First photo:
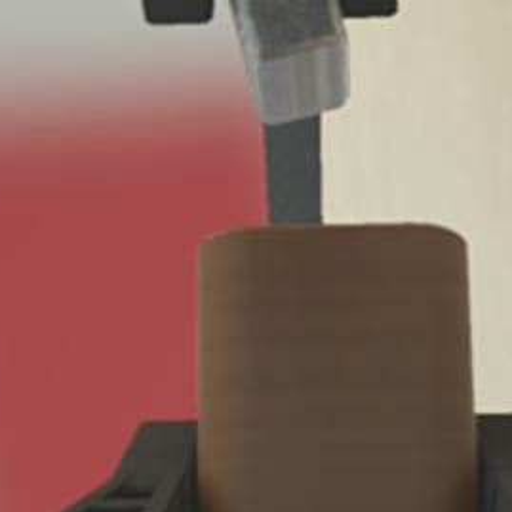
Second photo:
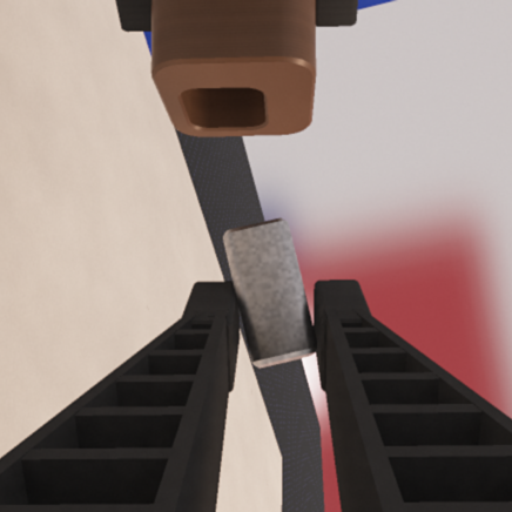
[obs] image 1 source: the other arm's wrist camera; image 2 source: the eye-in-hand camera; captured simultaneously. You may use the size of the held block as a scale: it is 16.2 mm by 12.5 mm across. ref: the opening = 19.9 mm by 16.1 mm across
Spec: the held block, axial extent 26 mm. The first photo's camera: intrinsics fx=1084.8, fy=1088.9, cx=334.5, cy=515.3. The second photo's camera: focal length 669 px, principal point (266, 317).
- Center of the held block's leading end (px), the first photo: (302, 86)
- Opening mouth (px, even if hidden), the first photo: (356, 290)
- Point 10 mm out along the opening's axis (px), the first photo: (354, 213)
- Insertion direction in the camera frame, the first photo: [0.02, 0.99, -0.15]
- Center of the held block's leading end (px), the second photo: (255, 232)
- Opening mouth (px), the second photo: (225, 110)
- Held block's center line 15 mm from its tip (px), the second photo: (273, 307)
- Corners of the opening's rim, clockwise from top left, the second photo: (177, 90), (263, 88), (266, 129), (192, 130)
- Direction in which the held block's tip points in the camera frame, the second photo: [-0.23, -0.97, 0.11]
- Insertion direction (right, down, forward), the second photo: [-0.01, -0.99, 0.11]
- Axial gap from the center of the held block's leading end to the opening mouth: 25.8 mm
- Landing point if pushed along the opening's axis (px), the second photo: (254, 105)
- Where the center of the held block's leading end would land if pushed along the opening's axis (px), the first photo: (306, 285)
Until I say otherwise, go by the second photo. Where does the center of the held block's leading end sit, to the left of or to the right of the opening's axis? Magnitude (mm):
Right, 5.9 mm
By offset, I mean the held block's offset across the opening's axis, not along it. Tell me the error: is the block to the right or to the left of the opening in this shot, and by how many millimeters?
To the right, 5.9 millimeters
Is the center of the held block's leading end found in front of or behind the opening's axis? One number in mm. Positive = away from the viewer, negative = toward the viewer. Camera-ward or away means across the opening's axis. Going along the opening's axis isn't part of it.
-2.7
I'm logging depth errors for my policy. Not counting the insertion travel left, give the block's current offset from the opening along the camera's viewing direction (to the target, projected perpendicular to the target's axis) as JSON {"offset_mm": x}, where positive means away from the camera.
{"offset_mm": -2.7}
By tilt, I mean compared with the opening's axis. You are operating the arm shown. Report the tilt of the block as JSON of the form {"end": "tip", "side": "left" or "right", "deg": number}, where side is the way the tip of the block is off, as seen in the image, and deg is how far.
{"end": "tip", "side": "left", "deg": 13}
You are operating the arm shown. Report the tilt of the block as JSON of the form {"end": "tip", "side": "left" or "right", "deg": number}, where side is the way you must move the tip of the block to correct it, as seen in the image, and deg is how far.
{"end": "tip", "side": "right", "deg": 13}
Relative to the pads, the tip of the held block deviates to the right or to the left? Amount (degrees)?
Left, 13°
